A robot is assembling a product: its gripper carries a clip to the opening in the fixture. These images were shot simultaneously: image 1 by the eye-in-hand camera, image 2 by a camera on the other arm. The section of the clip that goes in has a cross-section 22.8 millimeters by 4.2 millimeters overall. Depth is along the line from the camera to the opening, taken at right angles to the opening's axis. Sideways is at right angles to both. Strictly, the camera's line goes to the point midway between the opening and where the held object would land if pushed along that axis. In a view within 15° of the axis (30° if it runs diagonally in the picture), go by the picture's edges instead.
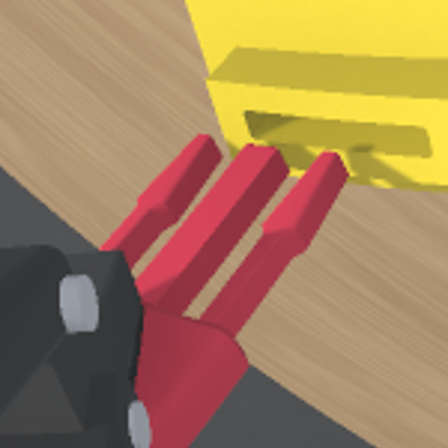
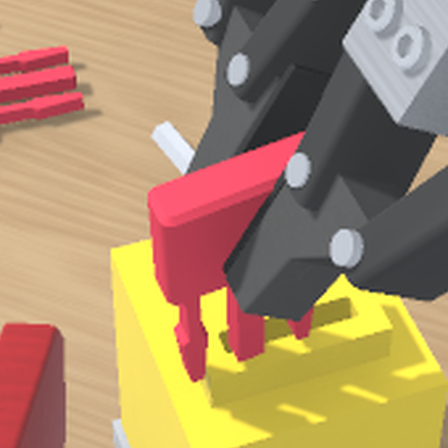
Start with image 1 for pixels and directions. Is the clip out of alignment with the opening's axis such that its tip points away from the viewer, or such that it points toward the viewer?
Toward
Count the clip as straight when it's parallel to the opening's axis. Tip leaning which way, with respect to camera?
Toward the camera.
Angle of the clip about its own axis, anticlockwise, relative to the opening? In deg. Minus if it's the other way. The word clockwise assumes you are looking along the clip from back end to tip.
4.1
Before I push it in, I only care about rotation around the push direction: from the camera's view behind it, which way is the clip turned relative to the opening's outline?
Counterclockwise
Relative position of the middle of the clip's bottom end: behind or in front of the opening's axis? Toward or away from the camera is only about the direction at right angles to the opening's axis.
Behind
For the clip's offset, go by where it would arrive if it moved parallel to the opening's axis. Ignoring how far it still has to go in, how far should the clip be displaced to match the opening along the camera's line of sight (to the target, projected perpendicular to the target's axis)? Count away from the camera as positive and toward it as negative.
-8.1 mm
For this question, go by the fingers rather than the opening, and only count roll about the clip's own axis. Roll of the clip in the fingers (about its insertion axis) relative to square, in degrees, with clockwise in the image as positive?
-3.7°
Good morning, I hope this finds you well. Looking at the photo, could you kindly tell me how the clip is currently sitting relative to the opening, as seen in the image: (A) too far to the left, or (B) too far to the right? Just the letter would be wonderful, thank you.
A
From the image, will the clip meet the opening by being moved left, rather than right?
No
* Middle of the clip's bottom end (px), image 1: [270, 154]
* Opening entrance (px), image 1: [334, 134]
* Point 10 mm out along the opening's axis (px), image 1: [292, 190]
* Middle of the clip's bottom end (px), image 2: [246, 348]
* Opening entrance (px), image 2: [288, 324]
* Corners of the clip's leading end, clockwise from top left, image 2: [181, 362], [298, 315], [310, 335], [192, 383]
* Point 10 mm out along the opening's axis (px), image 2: [290, 283]
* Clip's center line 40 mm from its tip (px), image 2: [244, 202]
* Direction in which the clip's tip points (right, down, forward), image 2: [0.02, 0.65, 0.76]
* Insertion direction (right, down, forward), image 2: [0.00, 0.76, 0.65]
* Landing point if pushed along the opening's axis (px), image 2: [246, 353]
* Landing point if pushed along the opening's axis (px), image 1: [275, 148]
